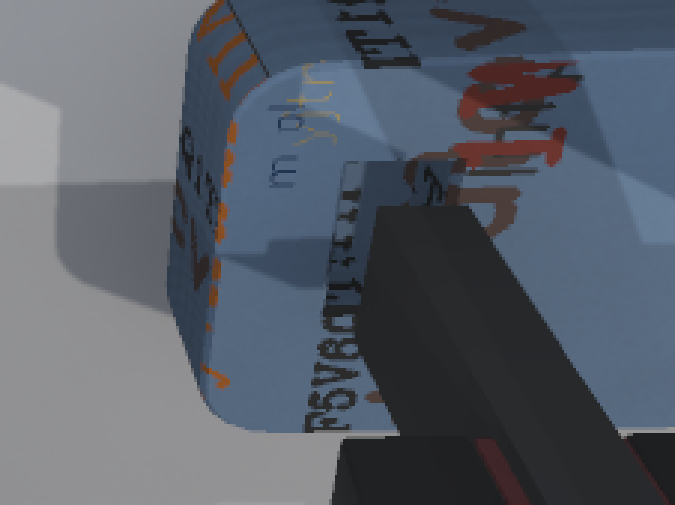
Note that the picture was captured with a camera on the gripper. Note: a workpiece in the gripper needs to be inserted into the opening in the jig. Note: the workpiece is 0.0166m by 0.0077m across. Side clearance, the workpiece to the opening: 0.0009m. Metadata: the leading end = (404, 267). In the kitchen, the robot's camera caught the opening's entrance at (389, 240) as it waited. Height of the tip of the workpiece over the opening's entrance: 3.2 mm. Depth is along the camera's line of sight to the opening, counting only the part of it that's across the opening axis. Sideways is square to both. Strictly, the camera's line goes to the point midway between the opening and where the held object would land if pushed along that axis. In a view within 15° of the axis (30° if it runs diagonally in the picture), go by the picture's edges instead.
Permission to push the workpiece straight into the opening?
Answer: Yes. It's lined up and straight, so push it straight in.

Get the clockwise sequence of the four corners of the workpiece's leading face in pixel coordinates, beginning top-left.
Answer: (382, 206), (452, 205), (426, 324), (359, 325)

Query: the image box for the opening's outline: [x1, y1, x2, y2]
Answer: [326, 164, 457, 310]

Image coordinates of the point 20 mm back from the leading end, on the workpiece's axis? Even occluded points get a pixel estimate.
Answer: (518, 470)

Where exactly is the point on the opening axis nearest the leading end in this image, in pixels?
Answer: (405, 267)

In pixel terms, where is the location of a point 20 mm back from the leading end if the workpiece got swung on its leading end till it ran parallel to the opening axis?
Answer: (522, 470)
